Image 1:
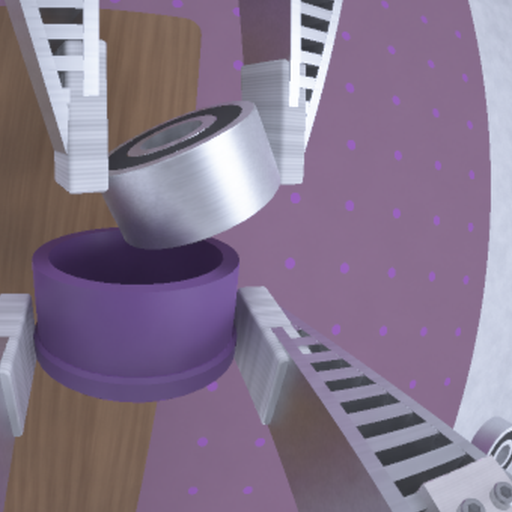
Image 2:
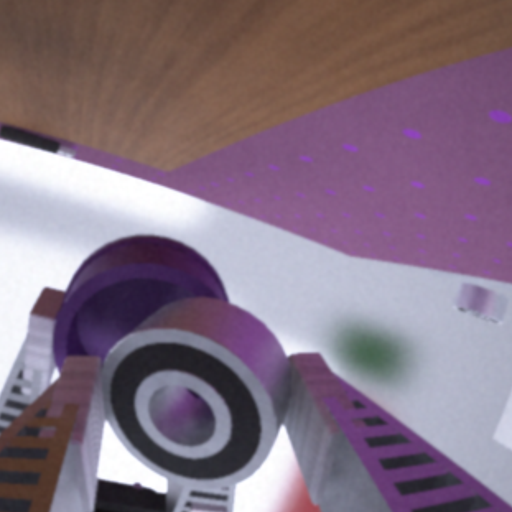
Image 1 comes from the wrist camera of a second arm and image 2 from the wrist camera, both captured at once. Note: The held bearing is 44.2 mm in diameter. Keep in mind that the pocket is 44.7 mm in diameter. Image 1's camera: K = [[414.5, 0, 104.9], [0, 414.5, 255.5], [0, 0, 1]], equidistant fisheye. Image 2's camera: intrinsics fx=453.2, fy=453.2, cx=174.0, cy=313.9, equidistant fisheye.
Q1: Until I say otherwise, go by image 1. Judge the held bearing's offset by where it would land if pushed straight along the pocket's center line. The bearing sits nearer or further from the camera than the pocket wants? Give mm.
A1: Further, 6.4 mm.
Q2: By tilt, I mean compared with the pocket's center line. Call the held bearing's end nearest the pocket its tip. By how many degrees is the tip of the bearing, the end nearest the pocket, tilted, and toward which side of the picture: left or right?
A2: 24° to the right
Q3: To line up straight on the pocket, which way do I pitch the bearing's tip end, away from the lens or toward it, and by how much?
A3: Toward the lens, 11°
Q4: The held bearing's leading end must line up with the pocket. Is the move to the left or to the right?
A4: left
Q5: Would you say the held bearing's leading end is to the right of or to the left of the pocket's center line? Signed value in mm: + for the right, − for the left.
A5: 16.2
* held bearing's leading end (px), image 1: x=199, y=200
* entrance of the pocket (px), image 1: x=135, y=251
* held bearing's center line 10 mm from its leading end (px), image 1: x=185, y=166
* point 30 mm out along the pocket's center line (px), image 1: x=135, y=133
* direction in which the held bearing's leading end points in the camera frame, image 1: [0.44, 0.81, 0.38]
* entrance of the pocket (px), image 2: x=144, y=352
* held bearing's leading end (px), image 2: x=209, y=377
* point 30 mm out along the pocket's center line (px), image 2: x=141, y=416
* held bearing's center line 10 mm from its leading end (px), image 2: x=195, y=396
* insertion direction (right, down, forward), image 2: [-0.04, -0.40, 0.92]
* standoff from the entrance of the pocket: 12.4 mm
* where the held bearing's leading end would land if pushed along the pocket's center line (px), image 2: x=205, y=354
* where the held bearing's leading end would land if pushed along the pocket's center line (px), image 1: x=197, y=246
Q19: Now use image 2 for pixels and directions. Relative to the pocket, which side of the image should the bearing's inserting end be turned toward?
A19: Left
